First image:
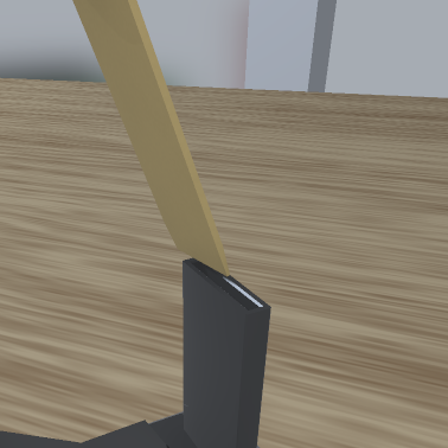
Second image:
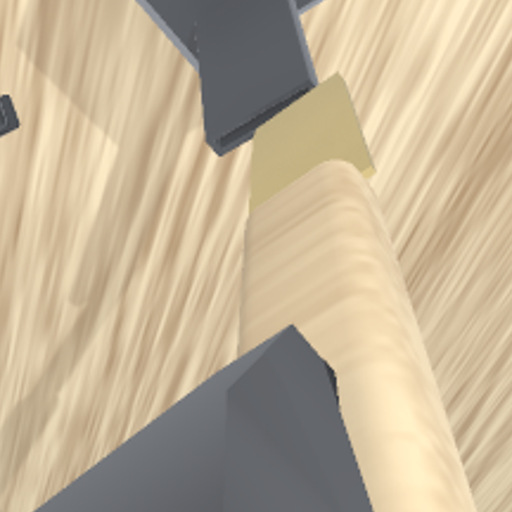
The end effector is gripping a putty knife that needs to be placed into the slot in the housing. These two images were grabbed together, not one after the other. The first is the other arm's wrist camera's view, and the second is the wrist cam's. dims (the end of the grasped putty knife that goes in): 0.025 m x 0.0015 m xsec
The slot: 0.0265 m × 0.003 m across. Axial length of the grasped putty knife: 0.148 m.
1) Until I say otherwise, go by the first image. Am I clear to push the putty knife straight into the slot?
No. Tilt the putty knife's back end 19 degrees to the right and 6 degrees away from the viewer, pivoting on its tip. Turn it 3 degrees clockwise, as seen from its back end. Shift the putty knife 5.3 mm to the right and 8.1 mm toward the viewer. Then guide it straight in.
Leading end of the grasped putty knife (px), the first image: [202, 261]
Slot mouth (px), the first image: [223, 282]
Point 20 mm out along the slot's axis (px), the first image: [226, 199]
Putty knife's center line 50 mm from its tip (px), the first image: [120, 49]
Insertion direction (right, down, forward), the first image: [0.03, 0.83, 0.56]
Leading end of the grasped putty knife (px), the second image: [297, 101]
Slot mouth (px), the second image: [263, 119]
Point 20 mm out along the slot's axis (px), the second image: [273, 172]
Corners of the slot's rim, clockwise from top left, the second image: [214, 142], [306, 87], [313, 96], [221, 149]
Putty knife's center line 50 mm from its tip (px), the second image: [306, 181]
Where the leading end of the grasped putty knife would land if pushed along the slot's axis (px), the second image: [296, 98]
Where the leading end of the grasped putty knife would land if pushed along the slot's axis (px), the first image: [201, 266]
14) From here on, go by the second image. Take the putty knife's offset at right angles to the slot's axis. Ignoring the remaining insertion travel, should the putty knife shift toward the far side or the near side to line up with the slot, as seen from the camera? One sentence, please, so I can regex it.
It should shift toward the far side.
